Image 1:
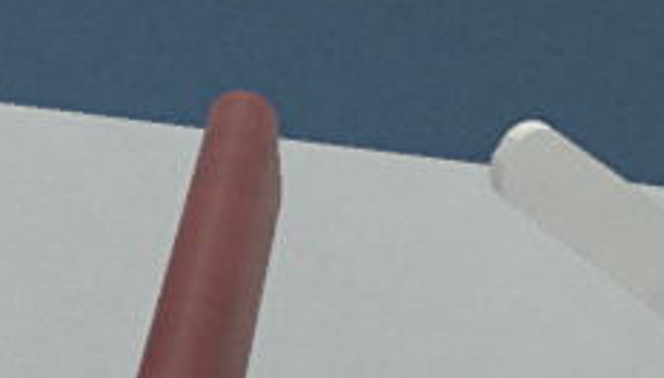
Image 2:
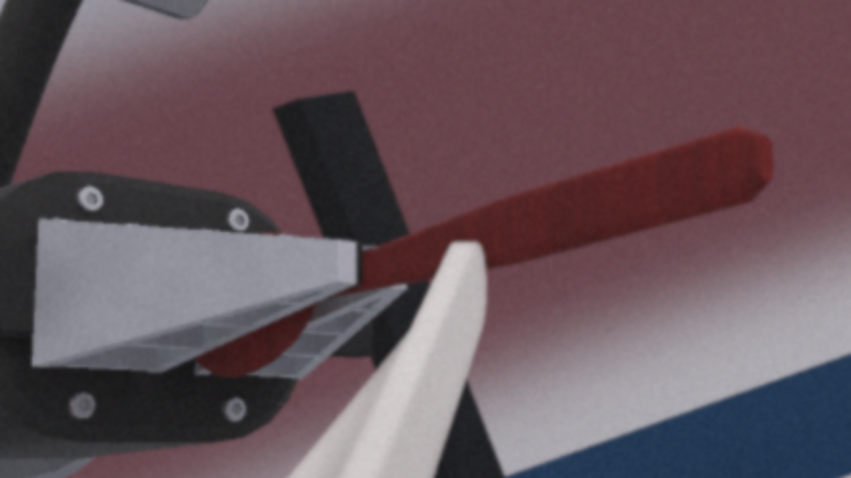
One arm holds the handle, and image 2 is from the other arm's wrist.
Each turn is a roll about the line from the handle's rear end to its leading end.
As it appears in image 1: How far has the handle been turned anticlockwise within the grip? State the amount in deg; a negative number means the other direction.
5

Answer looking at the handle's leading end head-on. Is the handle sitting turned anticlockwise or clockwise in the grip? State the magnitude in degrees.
clockwise, 5°

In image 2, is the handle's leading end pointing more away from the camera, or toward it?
toward
